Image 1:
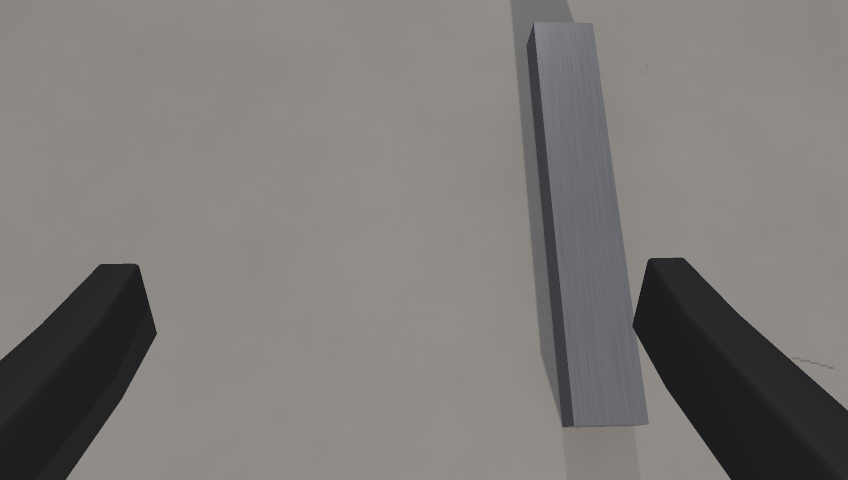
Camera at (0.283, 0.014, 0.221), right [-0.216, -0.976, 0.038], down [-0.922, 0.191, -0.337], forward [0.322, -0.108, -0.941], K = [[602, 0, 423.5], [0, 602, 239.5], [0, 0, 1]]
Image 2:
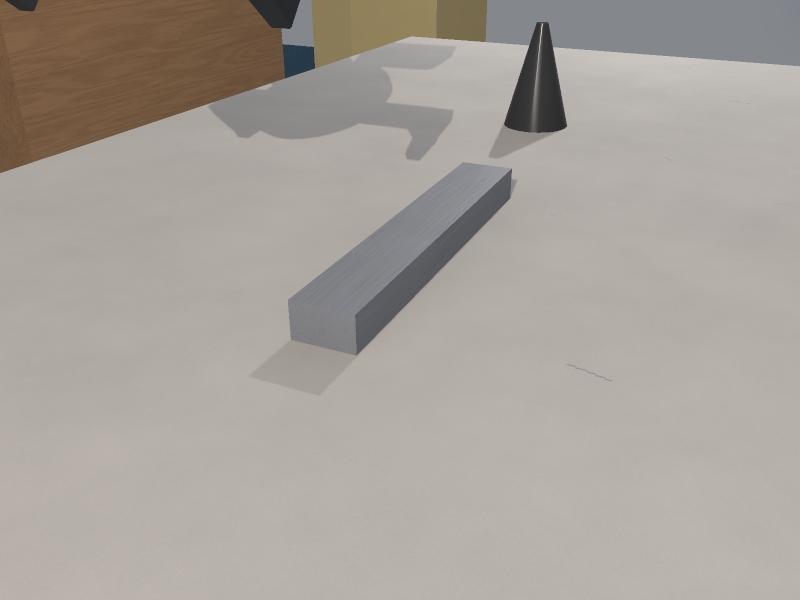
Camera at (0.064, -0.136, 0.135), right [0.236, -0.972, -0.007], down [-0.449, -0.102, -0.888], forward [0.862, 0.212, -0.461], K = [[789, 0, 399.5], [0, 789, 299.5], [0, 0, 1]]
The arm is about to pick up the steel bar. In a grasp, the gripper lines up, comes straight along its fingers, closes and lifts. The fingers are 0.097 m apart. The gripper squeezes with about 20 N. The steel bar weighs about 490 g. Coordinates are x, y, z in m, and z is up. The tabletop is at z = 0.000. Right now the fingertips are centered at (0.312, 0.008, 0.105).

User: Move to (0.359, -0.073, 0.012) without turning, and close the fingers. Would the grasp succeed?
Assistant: Yes.

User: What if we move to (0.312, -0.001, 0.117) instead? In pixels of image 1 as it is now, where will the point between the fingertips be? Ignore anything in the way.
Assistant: (448, 271)

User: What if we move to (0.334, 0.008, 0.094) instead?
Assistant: (378, 215)
